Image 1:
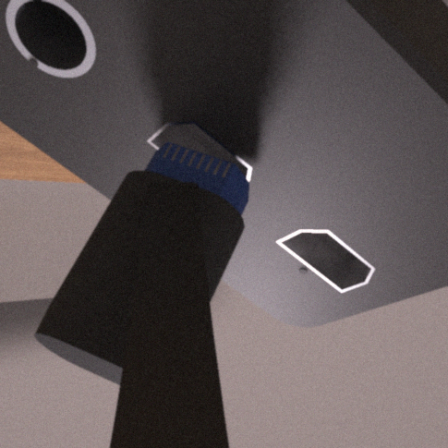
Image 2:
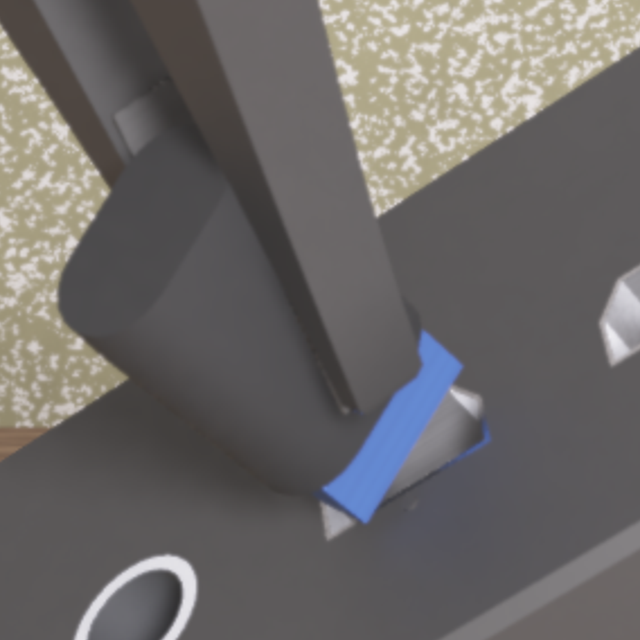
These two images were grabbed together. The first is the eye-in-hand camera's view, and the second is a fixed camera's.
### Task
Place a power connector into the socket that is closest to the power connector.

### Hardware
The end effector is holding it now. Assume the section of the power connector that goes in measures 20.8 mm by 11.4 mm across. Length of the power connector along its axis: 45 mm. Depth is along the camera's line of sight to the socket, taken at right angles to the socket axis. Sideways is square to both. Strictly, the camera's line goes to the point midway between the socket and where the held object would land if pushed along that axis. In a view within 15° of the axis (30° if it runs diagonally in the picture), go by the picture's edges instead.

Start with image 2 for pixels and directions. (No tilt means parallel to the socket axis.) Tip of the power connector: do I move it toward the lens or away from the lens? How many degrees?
Toward the lens, 11°
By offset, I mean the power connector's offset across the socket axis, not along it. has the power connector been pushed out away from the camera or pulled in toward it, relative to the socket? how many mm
pushed out away from the camera, 0.9 mm
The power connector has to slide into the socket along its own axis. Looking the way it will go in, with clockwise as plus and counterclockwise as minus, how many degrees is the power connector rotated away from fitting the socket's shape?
-37°
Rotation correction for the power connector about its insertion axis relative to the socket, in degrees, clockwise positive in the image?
+37
